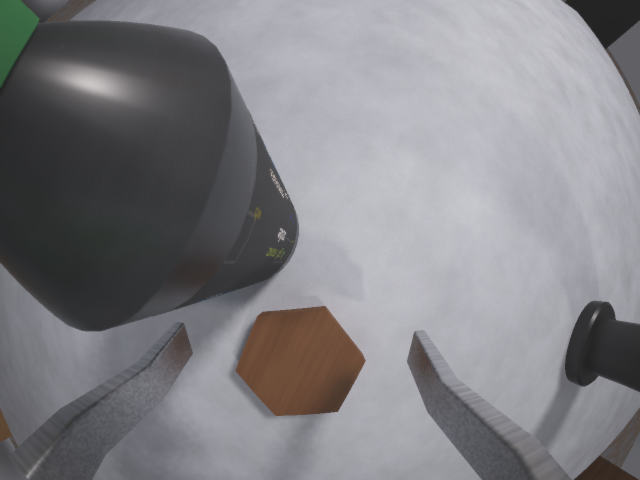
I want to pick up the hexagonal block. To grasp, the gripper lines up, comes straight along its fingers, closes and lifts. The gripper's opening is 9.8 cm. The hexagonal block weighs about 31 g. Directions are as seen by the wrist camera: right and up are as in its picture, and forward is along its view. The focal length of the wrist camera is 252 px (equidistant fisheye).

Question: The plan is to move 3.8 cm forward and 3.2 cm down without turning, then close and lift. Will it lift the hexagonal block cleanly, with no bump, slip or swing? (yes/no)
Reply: yes

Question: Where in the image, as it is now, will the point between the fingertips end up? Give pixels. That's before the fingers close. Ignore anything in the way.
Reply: [301, 370]

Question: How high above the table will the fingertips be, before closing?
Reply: 0.8 cm
